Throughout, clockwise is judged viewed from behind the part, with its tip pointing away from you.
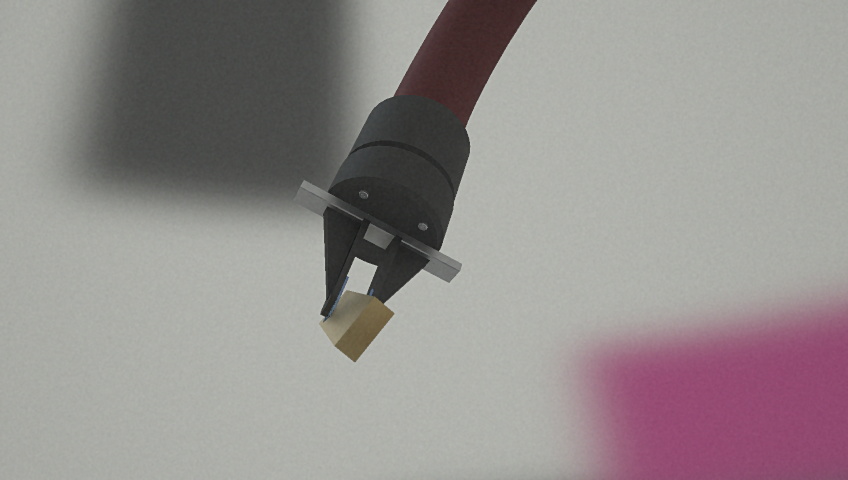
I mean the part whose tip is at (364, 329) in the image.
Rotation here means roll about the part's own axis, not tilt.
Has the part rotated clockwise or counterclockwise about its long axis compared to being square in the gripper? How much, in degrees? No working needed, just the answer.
13° counterclockwise
